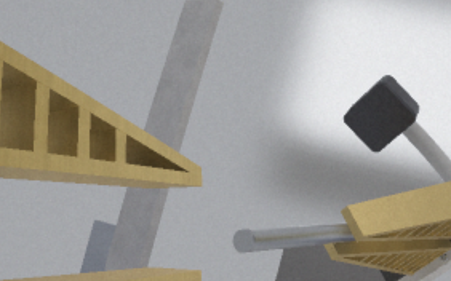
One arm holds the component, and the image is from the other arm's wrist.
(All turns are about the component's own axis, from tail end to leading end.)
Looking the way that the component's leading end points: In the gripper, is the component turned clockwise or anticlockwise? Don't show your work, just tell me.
Anticlockwise
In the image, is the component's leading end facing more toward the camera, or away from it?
Toward
